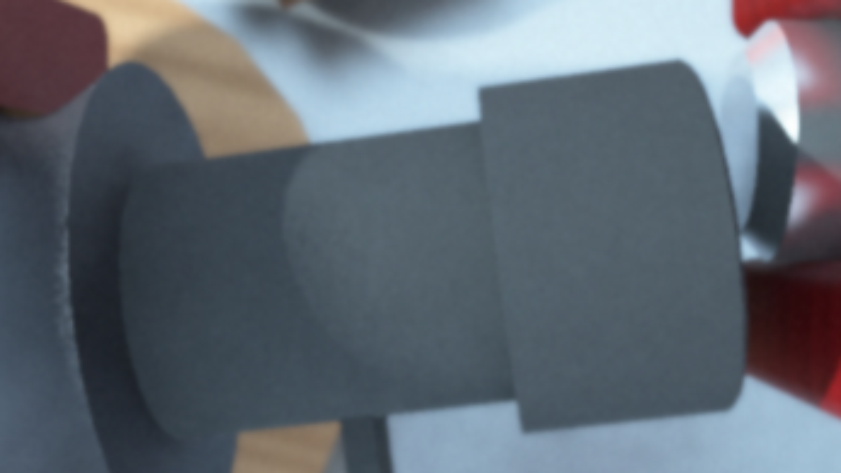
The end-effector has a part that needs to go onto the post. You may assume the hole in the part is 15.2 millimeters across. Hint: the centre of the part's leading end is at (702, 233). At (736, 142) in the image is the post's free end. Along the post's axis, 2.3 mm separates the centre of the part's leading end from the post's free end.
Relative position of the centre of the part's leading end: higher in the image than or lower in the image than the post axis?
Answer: Lower
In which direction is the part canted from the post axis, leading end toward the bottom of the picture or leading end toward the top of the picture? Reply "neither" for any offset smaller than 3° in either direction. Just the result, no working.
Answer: Up
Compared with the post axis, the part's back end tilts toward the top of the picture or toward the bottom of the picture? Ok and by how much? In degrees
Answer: Down, 7°
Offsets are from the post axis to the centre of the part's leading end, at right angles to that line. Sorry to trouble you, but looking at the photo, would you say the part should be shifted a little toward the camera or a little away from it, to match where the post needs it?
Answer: away
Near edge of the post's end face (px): (757, 137)
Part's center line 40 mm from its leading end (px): (76, 312)
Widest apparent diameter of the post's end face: 181 px
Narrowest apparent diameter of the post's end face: 39 px
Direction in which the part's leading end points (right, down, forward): [0.99, -0.13, -0.09]
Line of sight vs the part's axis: 80°
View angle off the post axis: 78°
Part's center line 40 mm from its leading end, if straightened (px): (71, 233)
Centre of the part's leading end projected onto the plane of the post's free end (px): (740, 233)
